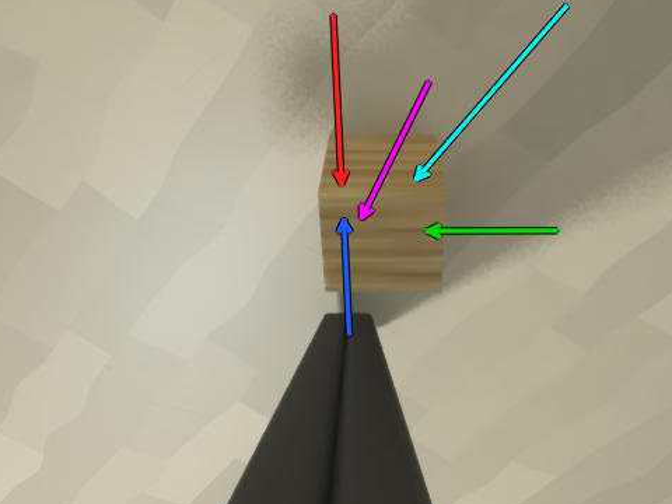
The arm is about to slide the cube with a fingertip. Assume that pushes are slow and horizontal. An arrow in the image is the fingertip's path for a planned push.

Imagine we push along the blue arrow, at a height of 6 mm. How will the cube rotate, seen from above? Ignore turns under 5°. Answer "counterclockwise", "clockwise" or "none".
clockwise
